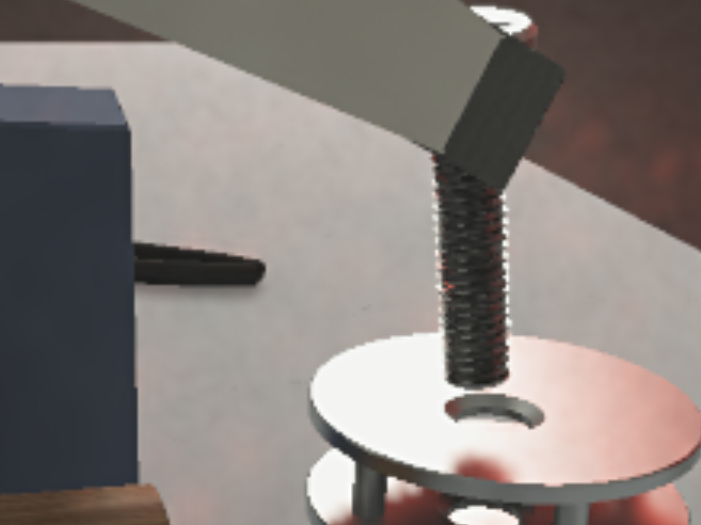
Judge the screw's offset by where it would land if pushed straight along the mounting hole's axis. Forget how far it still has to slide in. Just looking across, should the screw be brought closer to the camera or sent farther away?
farther away

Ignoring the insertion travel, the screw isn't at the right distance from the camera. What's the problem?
It's too close to the camera.

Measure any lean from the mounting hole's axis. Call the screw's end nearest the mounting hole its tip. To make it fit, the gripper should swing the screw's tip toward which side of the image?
Left

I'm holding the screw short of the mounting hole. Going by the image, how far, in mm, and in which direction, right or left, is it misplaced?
3 mm, left

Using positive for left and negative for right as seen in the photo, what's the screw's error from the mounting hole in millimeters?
+3 mm
